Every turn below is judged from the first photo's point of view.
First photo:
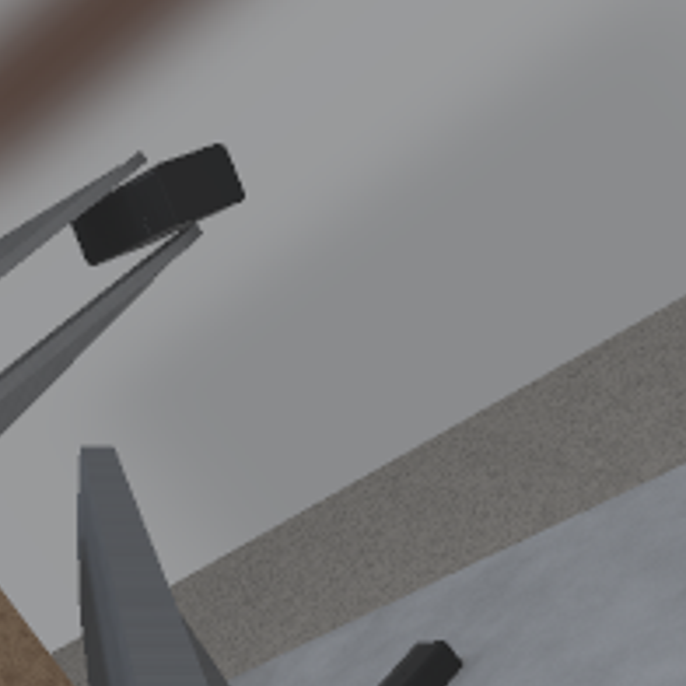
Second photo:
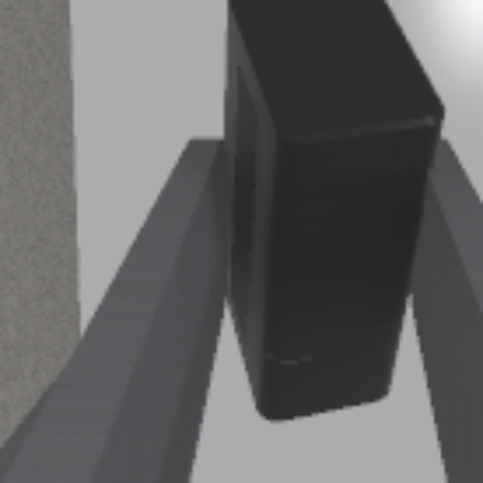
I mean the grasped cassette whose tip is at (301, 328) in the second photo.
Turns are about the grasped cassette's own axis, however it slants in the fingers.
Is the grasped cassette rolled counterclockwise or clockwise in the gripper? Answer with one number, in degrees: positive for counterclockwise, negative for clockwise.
-16
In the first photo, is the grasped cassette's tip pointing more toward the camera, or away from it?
Toward
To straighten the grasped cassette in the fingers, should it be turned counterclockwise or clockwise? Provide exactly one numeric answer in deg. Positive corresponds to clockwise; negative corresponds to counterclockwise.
-16
